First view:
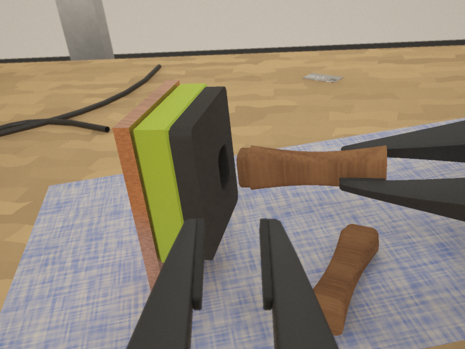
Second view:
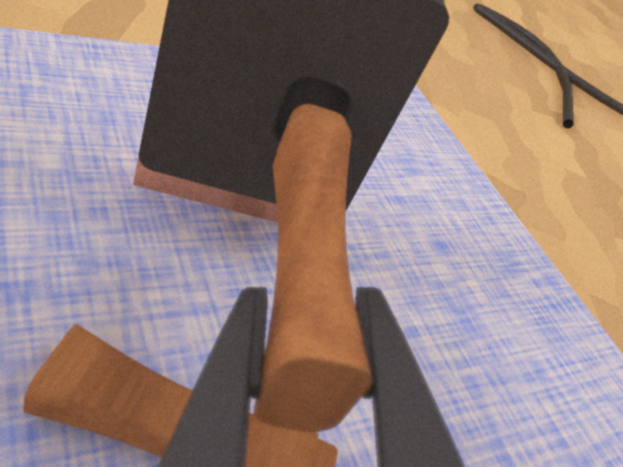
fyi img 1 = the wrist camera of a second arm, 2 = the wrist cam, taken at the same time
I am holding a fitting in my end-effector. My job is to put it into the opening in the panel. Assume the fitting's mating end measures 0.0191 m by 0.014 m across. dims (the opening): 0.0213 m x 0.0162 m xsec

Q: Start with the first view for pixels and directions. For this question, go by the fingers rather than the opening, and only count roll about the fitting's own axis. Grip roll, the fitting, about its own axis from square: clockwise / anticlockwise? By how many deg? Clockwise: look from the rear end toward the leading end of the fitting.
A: clockwise, 20 deg
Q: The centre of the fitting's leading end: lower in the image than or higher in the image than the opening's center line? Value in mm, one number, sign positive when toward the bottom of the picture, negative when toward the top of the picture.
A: -0.1
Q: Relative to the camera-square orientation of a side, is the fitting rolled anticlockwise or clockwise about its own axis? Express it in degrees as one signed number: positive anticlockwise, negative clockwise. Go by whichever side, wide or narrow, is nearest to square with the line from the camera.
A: 28
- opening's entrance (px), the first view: (224, 167)
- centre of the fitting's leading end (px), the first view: (240, 167)
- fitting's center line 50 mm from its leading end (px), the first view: (340, 168)
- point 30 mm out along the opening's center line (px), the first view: (281, 168)
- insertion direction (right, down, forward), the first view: [-0.97, -0.02, 0.25]
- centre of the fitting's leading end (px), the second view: (311, 138)
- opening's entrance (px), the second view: (310, 118)
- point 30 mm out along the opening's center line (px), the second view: (310, 195)
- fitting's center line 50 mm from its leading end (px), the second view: (310, 295)
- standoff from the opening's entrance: 8.8 mm
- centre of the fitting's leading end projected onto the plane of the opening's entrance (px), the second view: (311, 118)
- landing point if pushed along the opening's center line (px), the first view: (224, 167)
